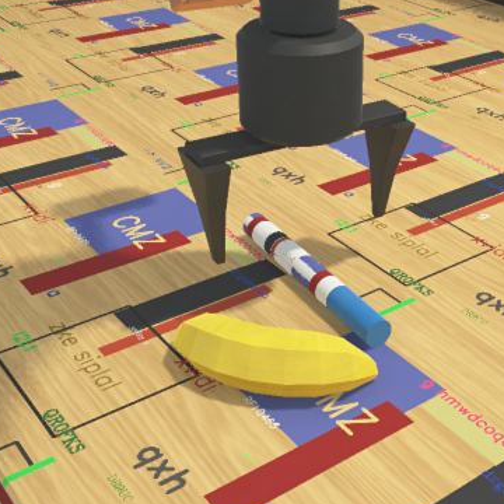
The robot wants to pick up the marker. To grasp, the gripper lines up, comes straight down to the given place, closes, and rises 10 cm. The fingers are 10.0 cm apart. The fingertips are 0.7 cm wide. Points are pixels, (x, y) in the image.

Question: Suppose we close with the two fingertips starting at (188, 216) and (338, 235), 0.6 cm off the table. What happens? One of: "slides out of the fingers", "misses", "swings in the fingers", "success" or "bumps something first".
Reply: slides out of the fingers
